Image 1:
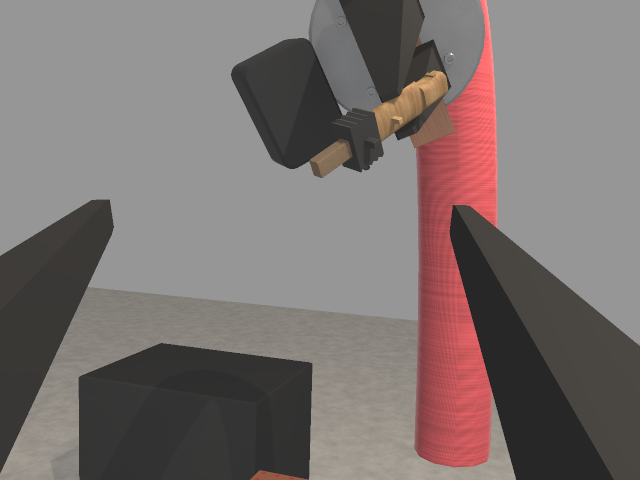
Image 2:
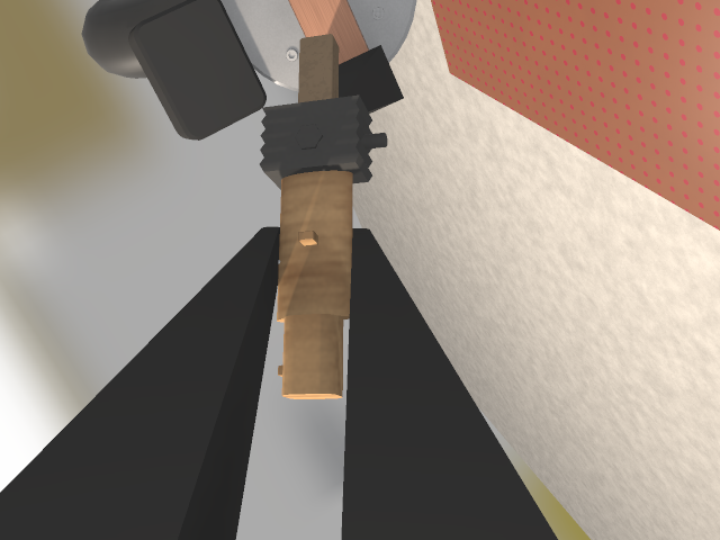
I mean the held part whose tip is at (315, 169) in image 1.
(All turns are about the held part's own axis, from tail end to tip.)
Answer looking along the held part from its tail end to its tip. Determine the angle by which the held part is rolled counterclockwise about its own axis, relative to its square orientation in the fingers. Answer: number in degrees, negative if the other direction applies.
15

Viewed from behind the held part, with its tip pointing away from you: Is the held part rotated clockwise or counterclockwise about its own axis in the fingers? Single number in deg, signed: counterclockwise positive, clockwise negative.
15
